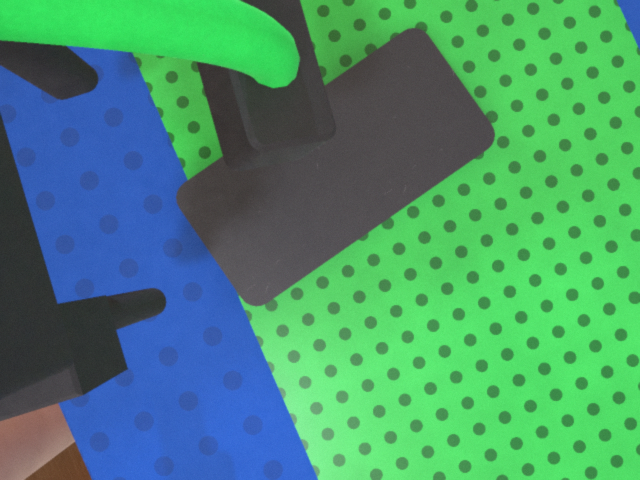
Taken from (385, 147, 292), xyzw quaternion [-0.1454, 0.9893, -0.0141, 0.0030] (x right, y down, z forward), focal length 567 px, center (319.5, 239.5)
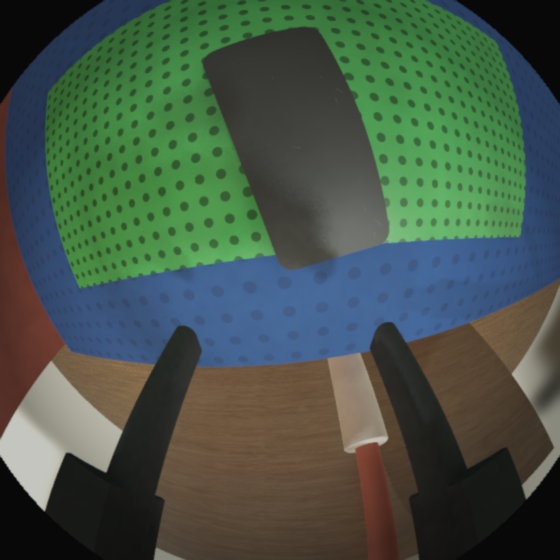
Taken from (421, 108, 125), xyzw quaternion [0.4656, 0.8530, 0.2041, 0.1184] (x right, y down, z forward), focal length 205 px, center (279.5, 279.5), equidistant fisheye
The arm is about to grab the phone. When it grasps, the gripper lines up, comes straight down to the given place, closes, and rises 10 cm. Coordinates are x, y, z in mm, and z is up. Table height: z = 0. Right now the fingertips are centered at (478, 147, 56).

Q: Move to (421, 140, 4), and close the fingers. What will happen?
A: It's held firmly, and lifts cleanly.

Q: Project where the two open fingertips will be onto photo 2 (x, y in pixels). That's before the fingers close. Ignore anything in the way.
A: (254, 214) and (390, 217)

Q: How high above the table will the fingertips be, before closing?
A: 4 mm

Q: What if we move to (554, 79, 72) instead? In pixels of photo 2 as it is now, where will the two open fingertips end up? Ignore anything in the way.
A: (88, 365) and (182, 391)

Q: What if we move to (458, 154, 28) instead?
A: (238, 291) and (386, 288)

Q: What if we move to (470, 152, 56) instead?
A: (212, 337) and (388, 331)

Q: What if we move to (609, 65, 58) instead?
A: (92, 373) and (158, 394)

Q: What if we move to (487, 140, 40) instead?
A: (192, 326) and (344, 325)

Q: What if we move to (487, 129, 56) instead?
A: (164, 334) and (334, 337)
